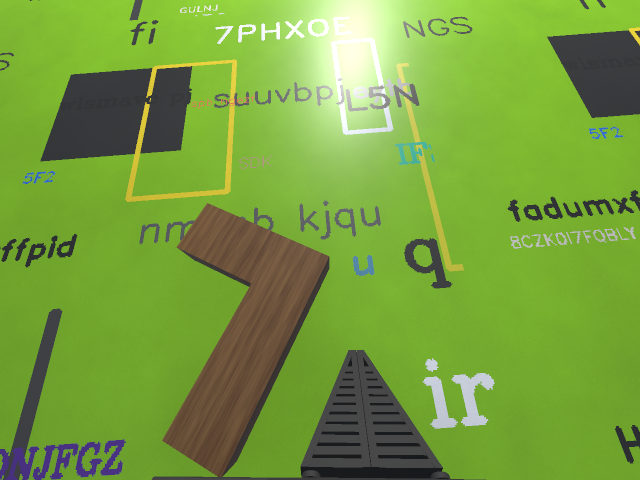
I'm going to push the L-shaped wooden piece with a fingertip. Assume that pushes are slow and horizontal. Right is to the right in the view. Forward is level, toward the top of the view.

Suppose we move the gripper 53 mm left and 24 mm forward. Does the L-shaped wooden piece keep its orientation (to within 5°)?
Yes.

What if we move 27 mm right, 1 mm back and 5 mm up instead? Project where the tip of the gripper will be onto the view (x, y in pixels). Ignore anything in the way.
(419, 361)

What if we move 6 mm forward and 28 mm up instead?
(361, 341)

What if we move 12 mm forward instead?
(354, 332)

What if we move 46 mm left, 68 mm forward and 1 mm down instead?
(265, 224)
